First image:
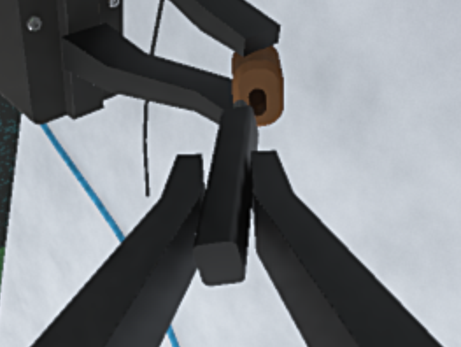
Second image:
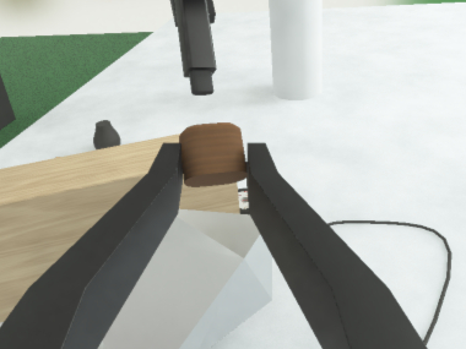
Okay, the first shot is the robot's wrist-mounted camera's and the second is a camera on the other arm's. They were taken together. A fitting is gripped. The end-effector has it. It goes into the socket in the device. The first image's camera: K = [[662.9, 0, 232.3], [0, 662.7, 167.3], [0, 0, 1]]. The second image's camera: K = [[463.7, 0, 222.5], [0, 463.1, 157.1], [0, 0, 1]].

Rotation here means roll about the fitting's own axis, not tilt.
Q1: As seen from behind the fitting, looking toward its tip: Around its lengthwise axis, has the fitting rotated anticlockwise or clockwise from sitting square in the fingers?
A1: anticlockwise

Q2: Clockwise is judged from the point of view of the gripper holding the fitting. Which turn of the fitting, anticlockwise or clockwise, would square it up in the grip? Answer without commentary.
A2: clockwise
